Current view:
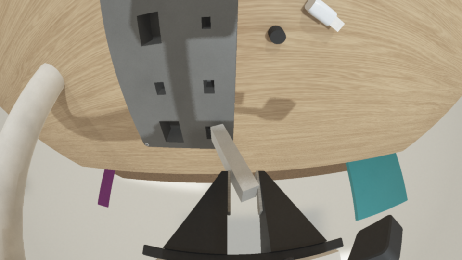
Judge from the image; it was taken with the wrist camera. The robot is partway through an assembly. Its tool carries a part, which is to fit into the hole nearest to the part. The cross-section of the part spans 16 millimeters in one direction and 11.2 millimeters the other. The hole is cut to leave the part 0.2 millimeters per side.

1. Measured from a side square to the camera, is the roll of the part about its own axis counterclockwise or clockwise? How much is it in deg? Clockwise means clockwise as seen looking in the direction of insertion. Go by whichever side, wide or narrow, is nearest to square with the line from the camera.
clockwise, 18°
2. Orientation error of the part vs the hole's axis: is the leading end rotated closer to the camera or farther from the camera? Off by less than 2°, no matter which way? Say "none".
farther
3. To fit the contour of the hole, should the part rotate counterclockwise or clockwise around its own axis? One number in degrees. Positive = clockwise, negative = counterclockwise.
0
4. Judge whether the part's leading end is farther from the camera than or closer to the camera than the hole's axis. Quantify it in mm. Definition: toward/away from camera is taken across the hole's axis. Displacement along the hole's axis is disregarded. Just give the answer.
closer, 6 mm
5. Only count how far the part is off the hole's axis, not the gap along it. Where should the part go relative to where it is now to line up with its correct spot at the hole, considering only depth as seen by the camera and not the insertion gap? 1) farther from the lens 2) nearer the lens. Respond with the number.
1
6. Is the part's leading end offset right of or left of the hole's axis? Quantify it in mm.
right, 4 mm
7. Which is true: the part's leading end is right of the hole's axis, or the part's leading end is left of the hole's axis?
right
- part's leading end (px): (217, 132)
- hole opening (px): (212, 132)
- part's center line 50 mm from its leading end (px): (240, 177)
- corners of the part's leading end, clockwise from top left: (210, 126), (222, 123), (223, 137), (211, 140)
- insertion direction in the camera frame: [0.00, -0.68, 0.73]
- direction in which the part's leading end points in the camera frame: [-0.38, -0.61, 0.70]
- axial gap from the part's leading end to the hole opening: 5 mm
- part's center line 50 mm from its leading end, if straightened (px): (213, 182)
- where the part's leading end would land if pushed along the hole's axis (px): (217, 128)
